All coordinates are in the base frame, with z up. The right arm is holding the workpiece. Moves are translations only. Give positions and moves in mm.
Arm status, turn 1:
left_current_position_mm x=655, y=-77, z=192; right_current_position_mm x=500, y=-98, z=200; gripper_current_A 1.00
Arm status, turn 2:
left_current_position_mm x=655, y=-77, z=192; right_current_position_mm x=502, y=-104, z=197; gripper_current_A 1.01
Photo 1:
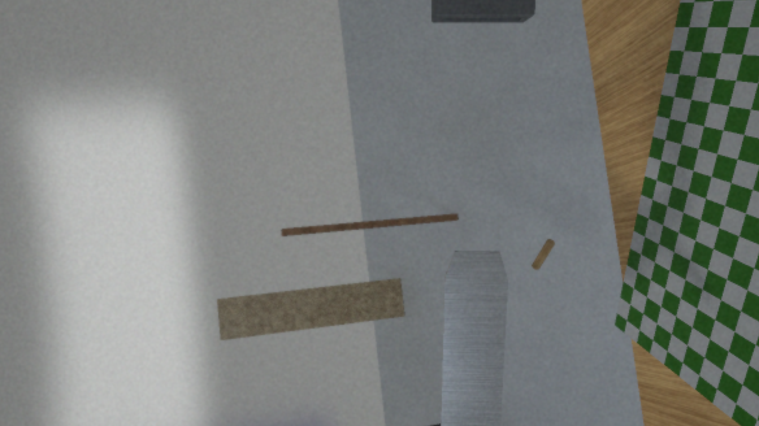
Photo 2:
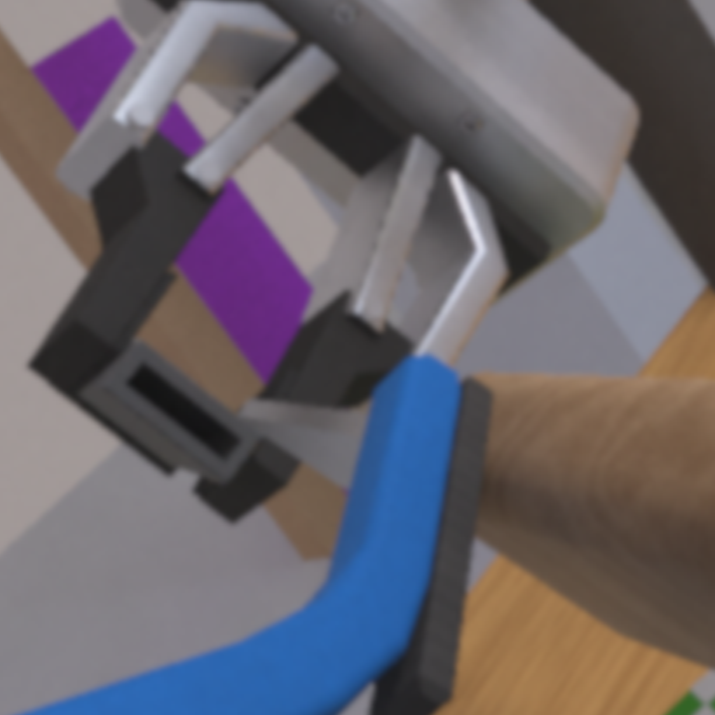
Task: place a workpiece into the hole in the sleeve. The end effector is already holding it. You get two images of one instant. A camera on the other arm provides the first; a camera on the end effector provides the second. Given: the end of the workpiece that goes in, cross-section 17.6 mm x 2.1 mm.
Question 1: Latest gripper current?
1.01 A
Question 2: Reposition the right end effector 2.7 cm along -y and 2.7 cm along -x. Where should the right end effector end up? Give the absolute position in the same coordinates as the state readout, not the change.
x=475, y=-131, z=197
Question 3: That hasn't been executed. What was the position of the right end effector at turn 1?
x=500, y=-98, z=200
